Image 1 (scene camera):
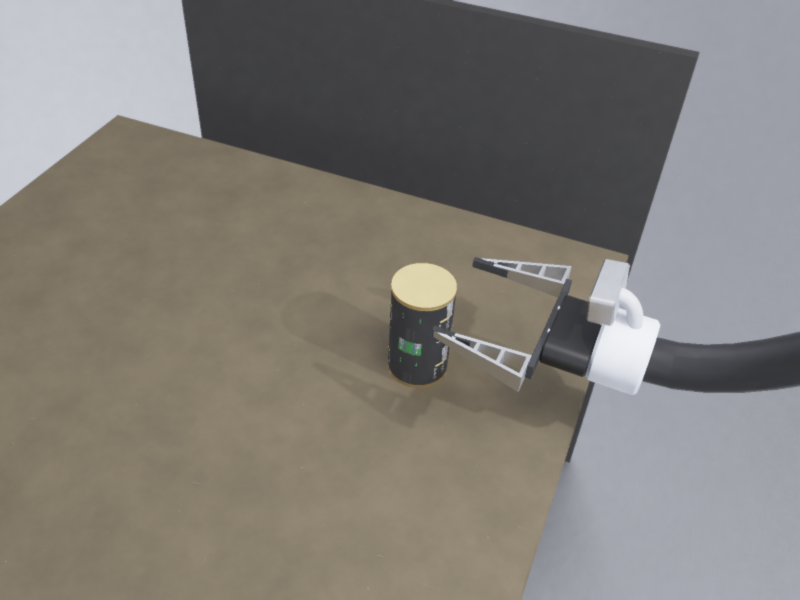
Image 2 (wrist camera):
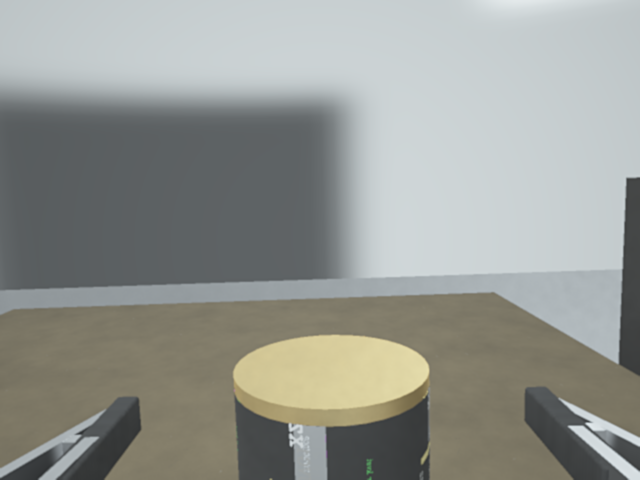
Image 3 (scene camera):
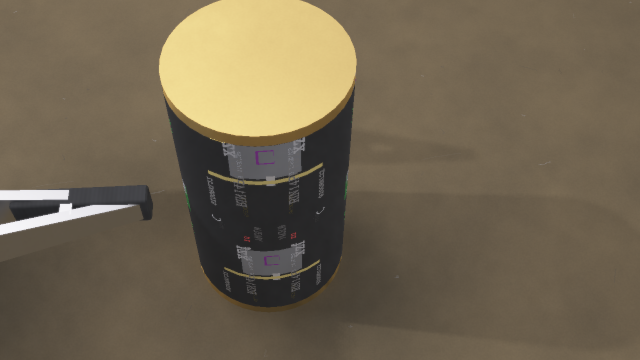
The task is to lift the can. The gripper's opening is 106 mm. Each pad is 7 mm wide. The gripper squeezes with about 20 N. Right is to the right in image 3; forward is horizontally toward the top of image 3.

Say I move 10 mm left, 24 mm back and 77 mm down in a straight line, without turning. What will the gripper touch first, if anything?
Nothing
